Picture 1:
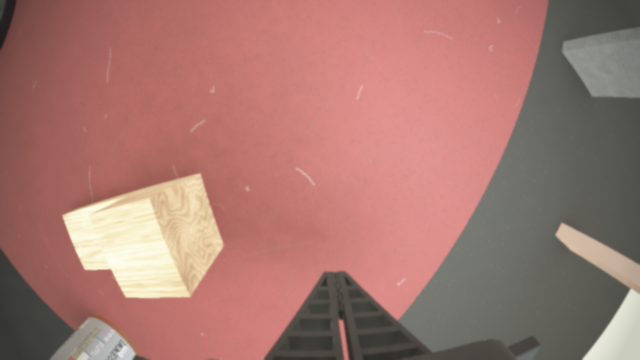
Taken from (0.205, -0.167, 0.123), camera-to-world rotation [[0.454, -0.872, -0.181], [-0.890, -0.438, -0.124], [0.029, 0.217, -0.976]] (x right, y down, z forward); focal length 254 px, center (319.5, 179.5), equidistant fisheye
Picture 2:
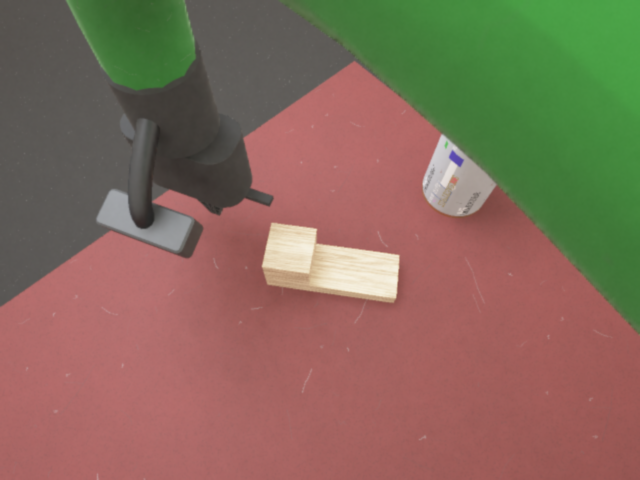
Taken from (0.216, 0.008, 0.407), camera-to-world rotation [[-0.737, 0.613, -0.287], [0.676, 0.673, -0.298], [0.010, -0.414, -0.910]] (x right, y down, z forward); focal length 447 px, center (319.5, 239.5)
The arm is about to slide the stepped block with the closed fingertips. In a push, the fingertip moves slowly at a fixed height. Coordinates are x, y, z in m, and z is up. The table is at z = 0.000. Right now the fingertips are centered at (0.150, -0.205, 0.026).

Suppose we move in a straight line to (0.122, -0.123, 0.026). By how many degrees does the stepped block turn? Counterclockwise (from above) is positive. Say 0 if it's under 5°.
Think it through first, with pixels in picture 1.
The push goes from (334, 276) to (158, 245).
In picture 1, it goes mostly left.
The center of mass is at (136, 234). Projected to the push's height, it's at (127, 240).
The push's line passes through the center of mass.
Pushing left, through the center of mass, slides it with almost no turn.
Answer: 0
